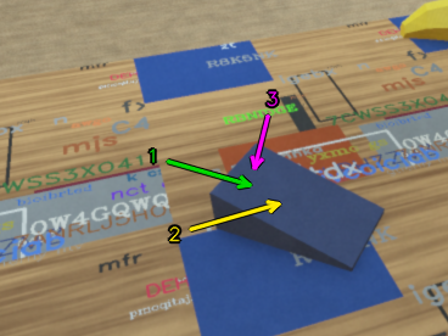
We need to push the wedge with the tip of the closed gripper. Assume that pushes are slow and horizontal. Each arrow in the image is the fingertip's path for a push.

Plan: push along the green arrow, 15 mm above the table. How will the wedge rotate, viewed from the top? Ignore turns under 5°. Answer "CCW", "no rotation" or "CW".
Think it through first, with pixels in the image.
The push goes from [168, 161] to [249, 184].
In the image, it goes mostly right.
The center of mass is at [283, 203]. Projected to the push's height, it's at [283, 194].
The push's line passes through the center of mass.
Pushing right, through the center of mass, slides it with almost no turn.
Answer: no rotation
